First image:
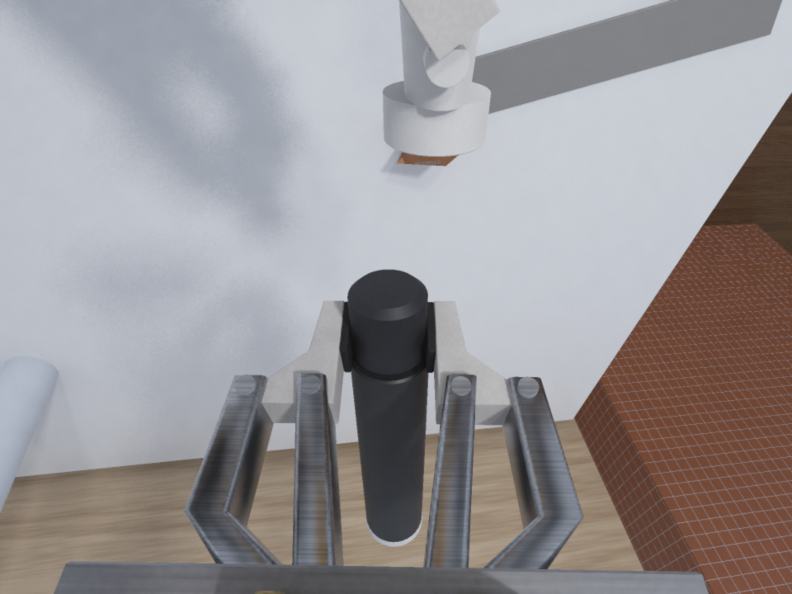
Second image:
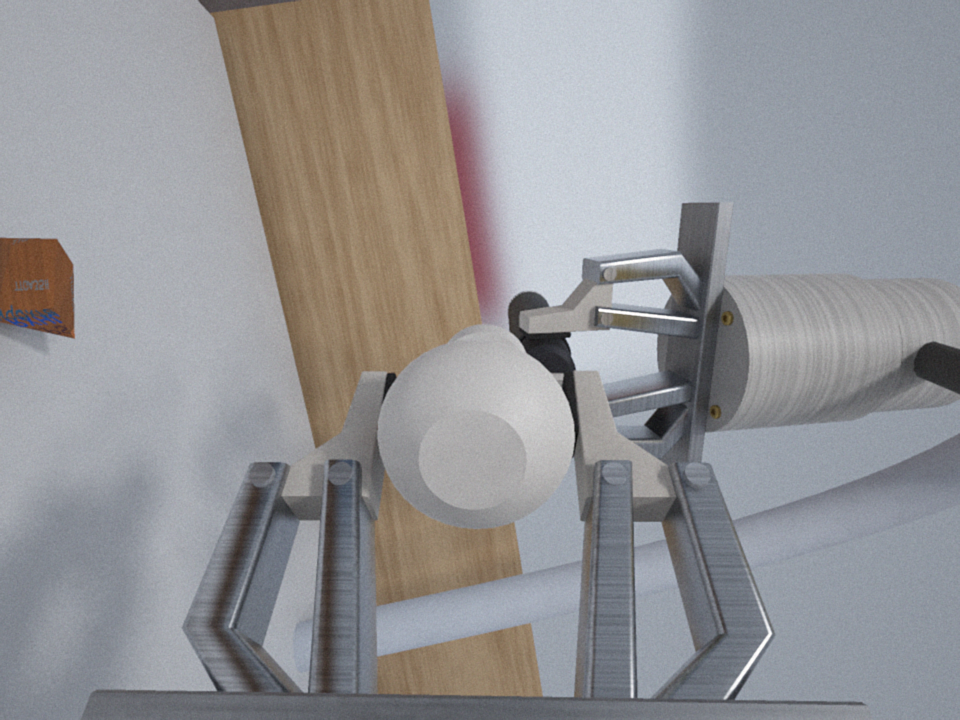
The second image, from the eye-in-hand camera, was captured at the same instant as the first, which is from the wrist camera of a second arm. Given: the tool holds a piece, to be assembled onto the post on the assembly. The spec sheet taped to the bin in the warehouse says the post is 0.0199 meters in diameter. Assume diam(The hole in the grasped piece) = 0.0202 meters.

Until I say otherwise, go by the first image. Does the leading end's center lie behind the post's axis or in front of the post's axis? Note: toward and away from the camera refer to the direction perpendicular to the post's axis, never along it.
Behind
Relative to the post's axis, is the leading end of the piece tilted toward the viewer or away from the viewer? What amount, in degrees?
Toward, 0.5°
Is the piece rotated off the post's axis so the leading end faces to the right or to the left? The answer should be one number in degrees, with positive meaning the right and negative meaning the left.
-0.3
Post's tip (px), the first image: (387, 287)
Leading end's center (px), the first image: (434, 138)
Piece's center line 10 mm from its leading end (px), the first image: (436, 93)
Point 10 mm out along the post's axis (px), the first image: (386, 253)
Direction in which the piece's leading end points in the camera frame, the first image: [0.01, 0.79, 0.61]
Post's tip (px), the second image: (546, 375)
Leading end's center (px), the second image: (484, 367)
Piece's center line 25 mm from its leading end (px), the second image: (480, 397)
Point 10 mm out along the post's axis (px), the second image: (549, 385)
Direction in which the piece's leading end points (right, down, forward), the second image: [0.04, -0.26, 0.96]
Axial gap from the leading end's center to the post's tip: 30 mm
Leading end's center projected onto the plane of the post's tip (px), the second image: (486, 341)
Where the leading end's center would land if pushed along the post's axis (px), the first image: (429, 244)
